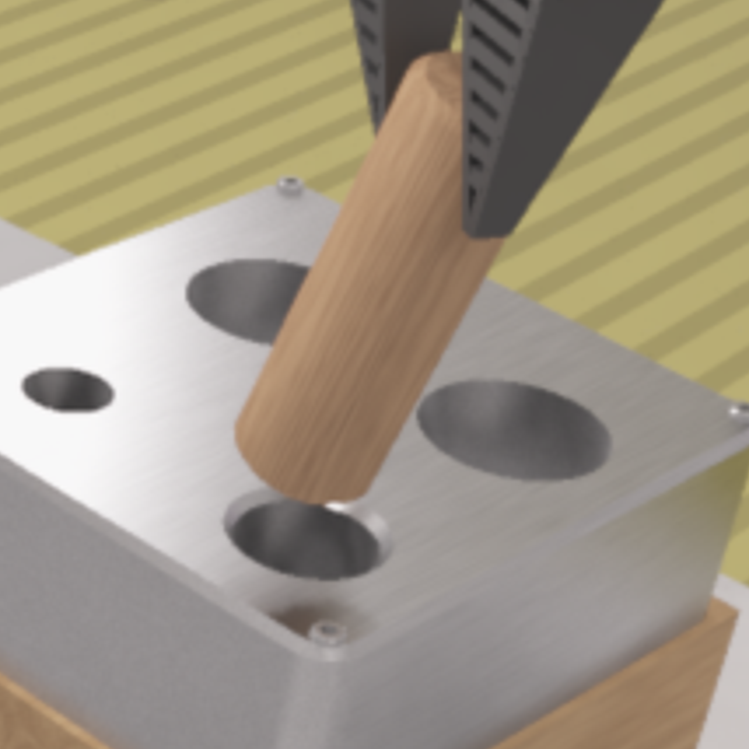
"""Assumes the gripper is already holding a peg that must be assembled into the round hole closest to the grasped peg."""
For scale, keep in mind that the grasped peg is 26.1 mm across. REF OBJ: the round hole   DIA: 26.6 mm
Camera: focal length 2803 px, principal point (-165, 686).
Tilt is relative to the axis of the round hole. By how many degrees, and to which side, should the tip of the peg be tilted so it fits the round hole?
14° to the right
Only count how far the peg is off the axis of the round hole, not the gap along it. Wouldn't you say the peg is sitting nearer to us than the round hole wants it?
Yes
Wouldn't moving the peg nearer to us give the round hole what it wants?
No
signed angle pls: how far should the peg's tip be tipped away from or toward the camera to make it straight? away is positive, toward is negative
-5°
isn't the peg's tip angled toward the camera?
no
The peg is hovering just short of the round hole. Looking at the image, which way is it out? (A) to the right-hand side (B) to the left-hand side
B
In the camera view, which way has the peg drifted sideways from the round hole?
To the left
